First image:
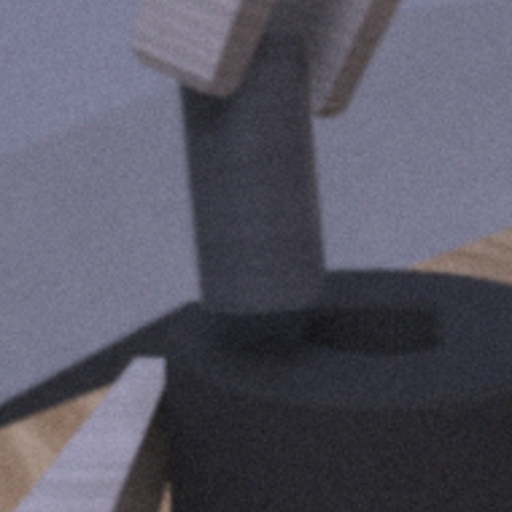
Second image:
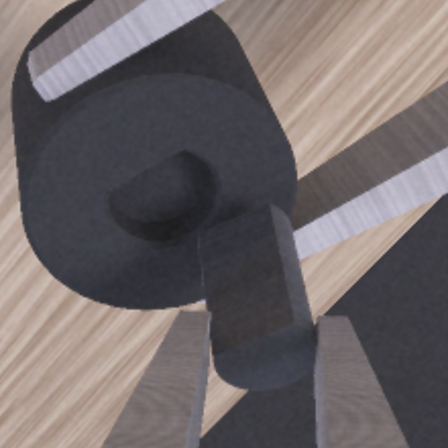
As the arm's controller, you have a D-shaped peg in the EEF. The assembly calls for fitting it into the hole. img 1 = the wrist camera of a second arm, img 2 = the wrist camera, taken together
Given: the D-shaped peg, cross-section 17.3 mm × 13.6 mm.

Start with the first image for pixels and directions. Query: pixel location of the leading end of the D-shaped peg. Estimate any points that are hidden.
[279, 299]
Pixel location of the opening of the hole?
[383, 324]
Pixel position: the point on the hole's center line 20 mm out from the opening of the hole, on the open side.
[383, 158]
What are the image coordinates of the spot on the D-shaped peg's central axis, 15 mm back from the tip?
[266, 164]
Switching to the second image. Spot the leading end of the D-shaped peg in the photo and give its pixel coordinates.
[244, 235]
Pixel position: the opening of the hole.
[163, 198]
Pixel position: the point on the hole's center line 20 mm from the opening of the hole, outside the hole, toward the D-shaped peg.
[182, 263]
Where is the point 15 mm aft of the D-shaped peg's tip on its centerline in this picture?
[255, 295]
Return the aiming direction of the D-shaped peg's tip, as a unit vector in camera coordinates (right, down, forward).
[-0.14, -0.67, 0.73]
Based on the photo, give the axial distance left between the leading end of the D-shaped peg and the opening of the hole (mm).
6 mm
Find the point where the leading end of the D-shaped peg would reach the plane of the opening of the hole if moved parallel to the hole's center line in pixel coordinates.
[237, 218]
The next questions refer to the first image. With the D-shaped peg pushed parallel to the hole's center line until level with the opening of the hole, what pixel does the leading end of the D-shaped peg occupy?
[279, 350]
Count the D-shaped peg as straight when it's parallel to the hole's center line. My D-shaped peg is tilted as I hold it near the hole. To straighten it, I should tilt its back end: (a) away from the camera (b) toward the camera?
b
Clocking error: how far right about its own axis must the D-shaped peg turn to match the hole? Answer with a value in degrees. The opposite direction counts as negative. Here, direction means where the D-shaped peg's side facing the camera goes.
1
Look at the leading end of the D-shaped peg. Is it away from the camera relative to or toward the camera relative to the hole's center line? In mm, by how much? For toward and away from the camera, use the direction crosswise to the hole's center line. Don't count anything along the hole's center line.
toward, 9 mm
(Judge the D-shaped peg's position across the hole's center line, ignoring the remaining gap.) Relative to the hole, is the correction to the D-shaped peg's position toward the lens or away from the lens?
Away from the lens
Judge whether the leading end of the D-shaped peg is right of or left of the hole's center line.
left
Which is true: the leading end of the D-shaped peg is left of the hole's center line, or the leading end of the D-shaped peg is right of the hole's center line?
left
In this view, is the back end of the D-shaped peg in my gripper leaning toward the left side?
Yes
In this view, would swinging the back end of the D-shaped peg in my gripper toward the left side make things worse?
Yes
